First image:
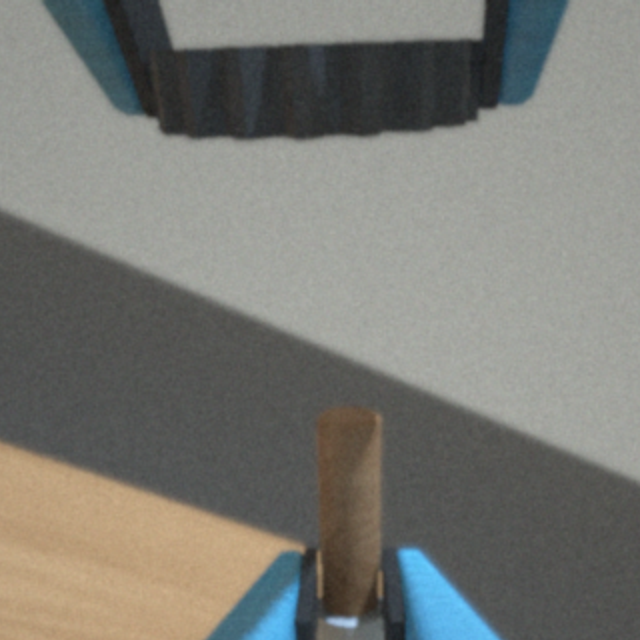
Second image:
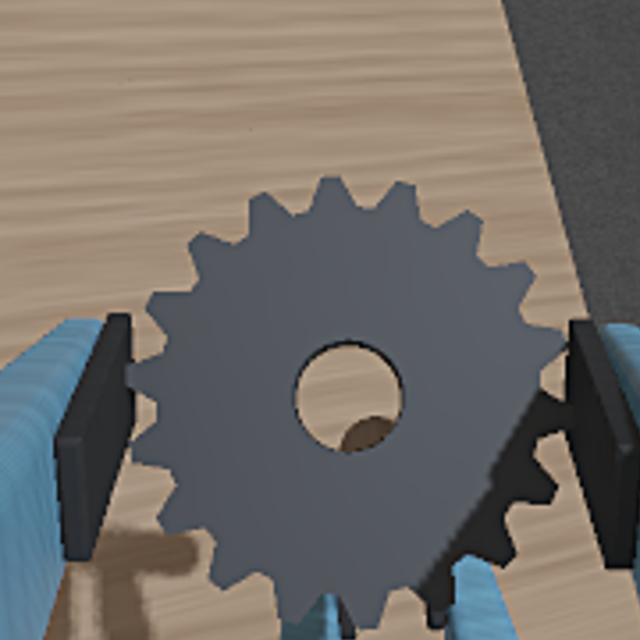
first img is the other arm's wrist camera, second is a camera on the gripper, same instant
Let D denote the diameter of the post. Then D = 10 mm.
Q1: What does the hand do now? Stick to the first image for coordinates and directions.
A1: Swing the grasped cog's tail end 9° to the far side, pivoting on its leading end. Move the grasped cog 0.004 m right. Then slide it straight on.
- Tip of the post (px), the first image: [348, 414]
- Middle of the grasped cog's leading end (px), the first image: [318, 123]
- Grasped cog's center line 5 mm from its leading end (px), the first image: [316, 81]
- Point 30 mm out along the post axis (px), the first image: [347, 208]
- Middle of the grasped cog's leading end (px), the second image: [348, 398]
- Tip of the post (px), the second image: [377, 453]
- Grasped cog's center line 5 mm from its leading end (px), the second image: [348, 397]
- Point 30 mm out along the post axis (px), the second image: [382, 414]
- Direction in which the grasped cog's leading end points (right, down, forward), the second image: [0.02, 0.17, 0.98]
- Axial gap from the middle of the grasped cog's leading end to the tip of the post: 0.041 m
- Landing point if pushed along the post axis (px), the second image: [348, 454]
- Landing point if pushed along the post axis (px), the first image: [324, 414]
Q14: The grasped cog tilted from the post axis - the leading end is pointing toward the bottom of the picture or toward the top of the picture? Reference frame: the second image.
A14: Up
